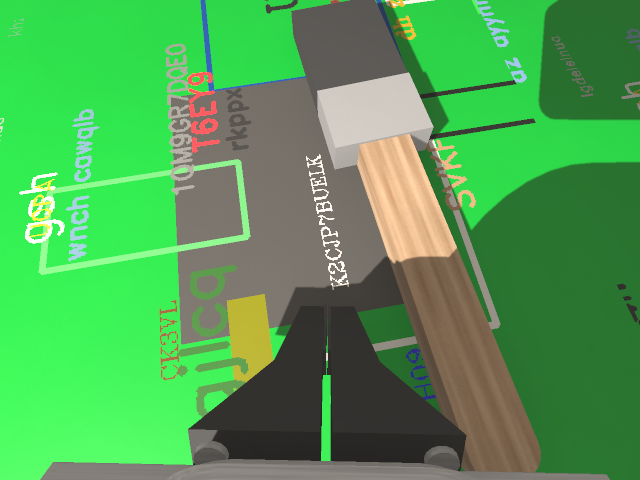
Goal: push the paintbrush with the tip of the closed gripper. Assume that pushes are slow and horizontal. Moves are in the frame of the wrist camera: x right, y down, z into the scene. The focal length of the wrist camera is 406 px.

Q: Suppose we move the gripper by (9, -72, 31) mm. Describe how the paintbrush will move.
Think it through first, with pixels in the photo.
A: The push goes from (327, 316) to (349, 109).
In the photo, it goes mostly up.
The center of mass is at (385, 158).
The push's line passes left of the center of mass.
Pushing up, left of the center of mass, turns it clockwise.
Answer: It slides, and turns clockwise by about 10° (seen from above).
